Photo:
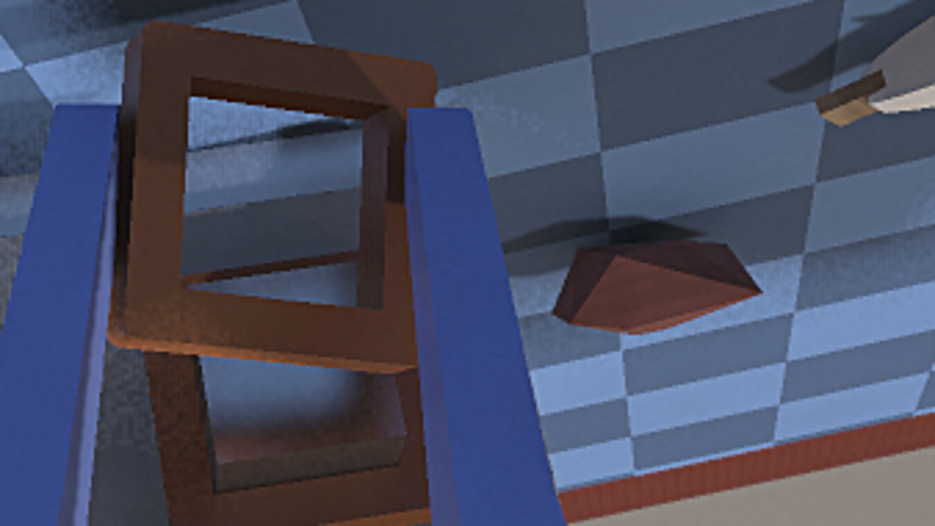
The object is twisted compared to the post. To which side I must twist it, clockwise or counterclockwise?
Counterclockwise

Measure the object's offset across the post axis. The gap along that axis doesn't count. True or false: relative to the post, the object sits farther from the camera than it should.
True

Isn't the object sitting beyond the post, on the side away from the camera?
Yes

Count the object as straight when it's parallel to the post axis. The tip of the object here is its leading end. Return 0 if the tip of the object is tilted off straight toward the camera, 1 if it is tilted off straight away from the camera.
1

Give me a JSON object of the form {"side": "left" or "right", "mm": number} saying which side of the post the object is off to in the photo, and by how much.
{"side": "left", "mm": 5}

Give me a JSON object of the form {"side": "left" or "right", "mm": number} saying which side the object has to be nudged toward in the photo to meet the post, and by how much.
{"side": "right", "mm": 5}

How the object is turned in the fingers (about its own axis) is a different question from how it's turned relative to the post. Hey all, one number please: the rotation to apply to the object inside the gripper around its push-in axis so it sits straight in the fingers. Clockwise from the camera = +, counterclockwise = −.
-2°

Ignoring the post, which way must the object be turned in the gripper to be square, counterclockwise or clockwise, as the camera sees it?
It must be turned counterclockwise in the gripper.

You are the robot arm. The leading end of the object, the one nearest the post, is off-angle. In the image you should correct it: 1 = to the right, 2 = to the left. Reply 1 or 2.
1
